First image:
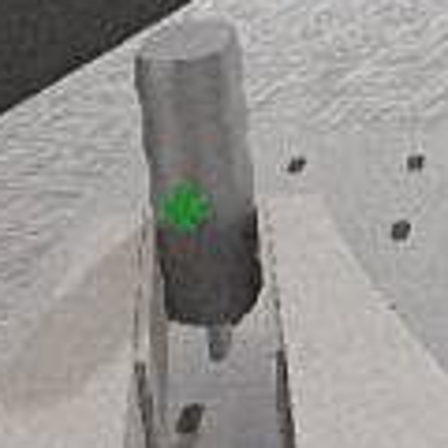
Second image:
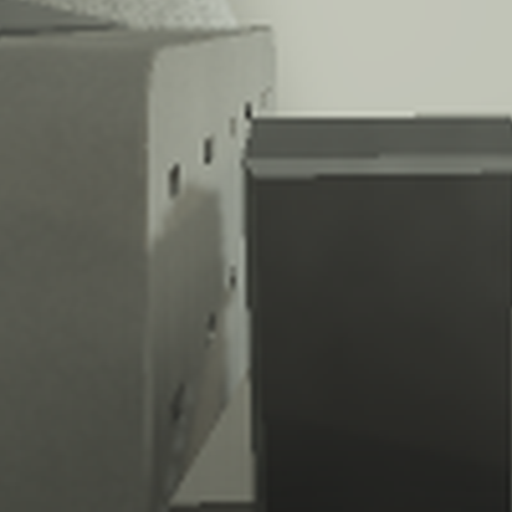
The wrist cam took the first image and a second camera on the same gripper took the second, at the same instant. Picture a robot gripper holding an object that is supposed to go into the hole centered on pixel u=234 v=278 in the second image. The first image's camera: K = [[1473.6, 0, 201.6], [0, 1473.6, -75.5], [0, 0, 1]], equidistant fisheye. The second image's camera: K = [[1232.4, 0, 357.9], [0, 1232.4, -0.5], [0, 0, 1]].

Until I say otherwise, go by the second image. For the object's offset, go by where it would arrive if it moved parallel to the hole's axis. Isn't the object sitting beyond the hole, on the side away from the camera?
Yes
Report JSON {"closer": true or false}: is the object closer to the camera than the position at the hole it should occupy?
{"closer": false}
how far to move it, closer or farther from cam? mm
closer, 6.3 mm
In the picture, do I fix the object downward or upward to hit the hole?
Fix it upward in the picture.
